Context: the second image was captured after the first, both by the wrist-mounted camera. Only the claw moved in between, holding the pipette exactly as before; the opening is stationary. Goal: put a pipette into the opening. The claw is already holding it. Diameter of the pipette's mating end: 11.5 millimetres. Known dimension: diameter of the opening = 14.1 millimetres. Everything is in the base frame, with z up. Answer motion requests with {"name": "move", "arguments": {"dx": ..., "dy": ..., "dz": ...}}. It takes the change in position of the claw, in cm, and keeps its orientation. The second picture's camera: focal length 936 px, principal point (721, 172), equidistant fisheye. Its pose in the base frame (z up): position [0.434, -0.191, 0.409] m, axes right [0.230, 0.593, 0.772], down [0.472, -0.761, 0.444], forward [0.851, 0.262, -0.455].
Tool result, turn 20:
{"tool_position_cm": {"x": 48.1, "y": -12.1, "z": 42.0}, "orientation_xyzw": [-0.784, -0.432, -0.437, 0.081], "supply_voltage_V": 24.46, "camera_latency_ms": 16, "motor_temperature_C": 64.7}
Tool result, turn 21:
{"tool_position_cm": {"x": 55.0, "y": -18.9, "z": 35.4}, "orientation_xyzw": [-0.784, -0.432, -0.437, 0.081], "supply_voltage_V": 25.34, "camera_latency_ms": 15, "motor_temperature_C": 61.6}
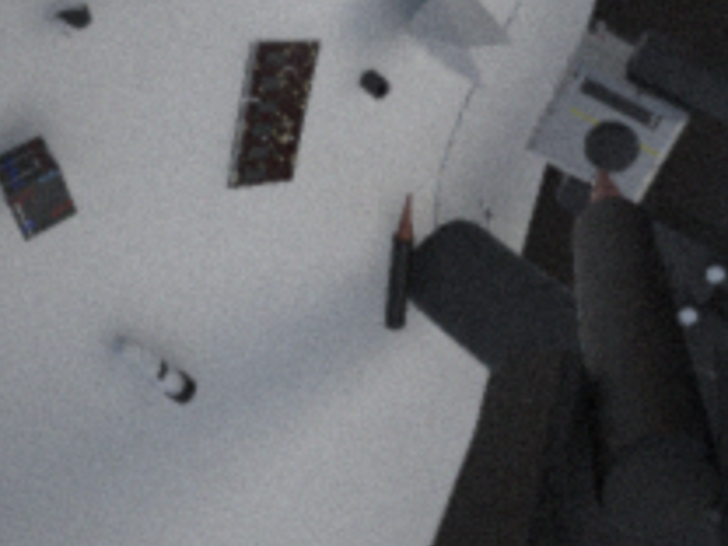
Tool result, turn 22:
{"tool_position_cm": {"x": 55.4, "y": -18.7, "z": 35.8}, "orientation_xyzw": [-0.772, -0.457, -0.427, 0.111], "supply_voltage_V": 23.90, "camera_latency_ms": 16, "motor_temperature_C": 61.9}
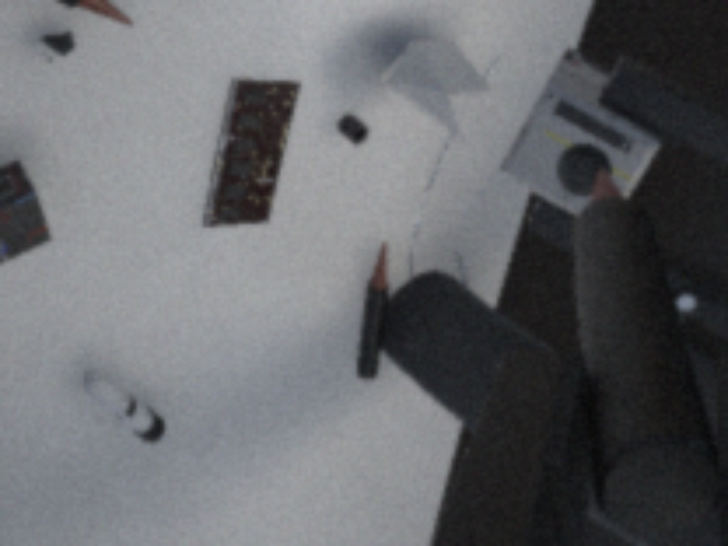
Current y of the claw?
-18.7
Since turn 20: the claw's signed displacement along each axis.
{"x": 7.3, "y": -6.6, "z": -6.2}
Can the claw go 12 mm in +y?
{"name": "move", "arguments": {"dx": 0.0, "dy": 1.2, "dz": 0.0}}
